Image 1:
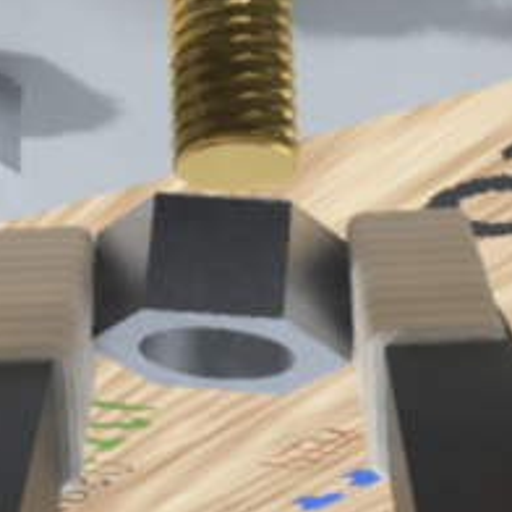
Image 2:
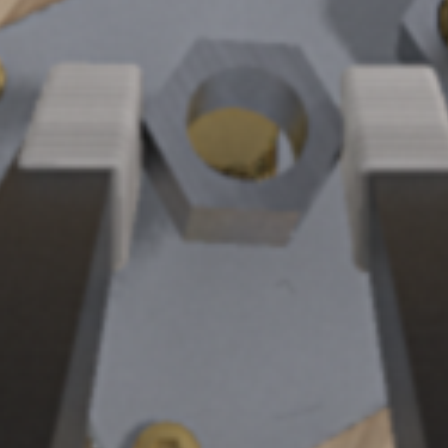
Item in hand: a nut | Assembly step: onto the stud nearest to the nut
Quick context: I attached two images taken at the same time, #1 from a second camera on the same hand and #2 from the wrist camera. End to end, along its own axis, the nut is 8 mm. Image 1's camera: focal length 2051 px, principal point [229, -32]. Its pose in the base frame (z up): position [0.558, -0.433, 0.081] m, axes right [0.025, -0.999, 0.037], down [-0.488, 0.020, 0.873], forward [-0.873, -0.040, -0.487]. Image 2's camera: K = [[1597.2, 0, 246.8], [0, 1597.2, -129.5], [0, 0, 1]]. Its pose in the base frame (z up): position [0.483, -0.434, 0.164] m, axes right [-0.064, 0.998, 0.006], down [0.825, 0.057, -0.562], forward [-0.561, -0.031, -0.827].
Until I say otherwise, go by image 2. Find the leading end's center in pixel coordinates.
[235, 162]

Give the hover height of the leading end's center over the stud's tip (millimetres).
8.8 mm

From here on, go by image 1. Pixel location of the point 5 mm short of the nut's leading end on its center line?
[221, 305]

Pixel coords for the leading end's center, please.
[227, 237]

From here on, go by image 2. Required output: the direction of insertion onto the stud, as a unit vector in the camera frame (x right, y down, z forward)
[-0.01, 0.56, 0.83]

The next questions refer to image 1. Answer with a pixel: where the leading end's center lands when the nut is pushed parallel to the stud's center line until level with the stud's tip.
[222, 123]

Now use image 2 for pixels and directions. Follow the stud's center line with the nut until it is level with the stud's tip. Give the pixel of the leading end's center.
[235, 199]

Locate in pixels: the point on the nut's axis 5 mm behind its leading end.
[242, 139]

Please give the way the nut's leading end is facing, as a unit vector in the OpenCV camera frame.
[-0.13, 0.56, 0.82]

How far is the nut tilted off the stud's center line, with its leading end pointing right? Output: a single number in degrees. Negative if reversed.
-7

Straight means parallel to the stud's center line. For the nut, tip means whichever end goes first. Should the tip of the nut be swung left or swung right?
It should be swung right.

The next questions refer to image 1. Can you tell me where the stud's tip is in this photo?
[235, 168]

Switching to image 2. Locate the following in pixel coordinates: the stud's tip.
[229, 121]

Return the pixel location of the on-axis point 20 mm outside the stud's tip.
[228, 24]

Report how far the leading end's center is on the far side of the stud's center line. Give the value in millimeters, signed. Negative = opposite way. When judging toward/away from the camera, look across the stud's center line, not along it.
-8.2

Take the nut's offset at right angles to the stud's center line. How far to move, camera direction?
8.2 mm away from the camera.

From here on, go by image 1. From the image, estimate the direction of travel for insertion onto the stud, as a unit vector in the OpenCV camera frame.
[-0.04, -0.87, 0.49]
